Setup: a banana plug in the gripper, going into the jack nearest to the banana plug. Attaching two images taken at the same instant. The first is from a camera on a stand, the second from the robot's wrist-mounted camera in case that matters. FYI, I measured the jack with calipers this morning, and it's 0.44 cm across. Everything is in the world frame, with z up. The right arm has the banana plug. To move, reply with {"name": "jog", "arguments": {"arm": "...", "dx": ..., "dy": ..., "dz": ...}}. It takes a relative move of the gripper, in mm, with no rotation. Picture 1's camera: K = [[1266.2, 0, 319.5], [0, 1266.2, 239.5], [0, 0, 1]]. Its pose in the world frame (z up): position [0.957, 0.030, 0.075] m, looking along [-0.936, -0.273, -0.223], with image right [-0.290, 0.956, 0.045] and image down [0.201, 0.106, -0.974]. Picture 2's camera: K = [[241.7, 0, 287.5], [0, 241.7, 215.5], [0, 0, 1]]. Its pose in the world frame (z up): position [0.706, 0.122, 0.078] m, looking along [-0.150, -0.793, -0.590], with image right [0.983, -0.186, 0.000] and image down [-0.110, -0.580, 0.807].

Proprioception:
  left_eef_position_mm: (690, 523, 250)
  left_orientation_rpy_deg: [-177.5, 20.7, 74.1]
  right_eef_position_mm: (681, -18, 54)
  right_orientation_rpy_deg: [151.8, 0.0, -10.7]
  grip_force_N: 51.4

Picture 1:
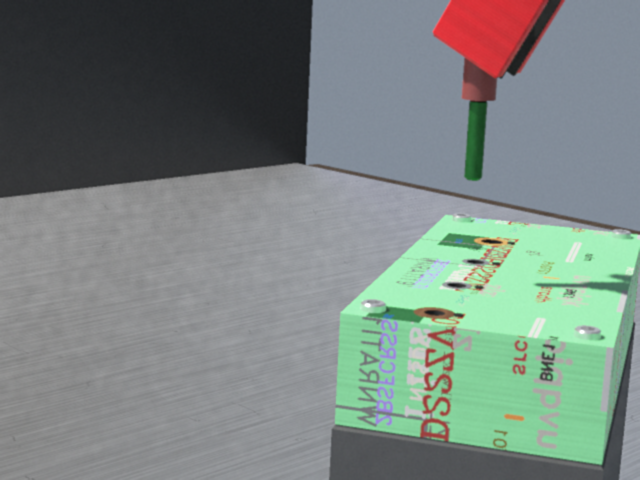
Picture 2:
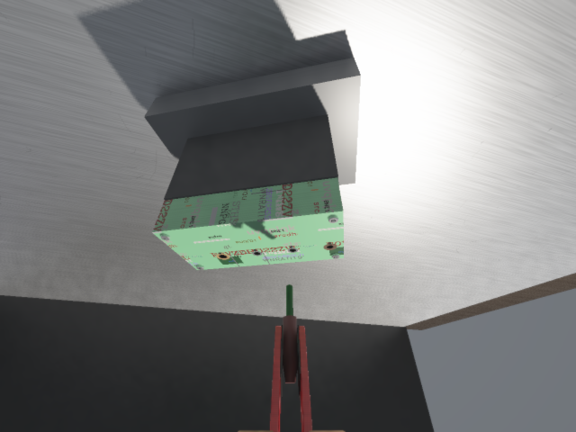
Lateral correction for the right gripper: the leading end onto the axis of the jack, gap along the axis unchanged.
{"name": "jog", "arguments": {"arm": "right", "dx": 2, "dy": -2, "dz": 0}}
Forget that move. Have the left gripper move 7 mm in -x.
{"name": "jog", "arguments": {"arm": "left", "dx": -7, "dy": 0, "dz": 0}}
